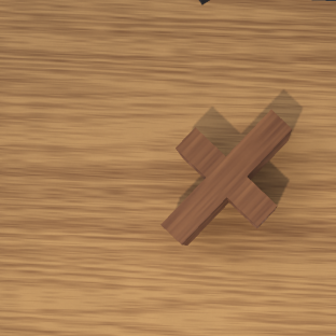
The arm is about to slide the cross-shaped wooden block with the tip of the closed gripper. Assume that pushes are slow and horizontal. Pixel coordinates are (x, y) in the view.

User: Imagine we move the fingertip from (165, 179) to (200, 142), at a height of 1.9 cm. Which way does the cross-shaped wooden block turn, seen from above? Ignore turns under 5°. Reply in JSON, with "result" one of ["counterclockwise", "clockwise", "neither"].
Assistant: {"result": "clockwise"}
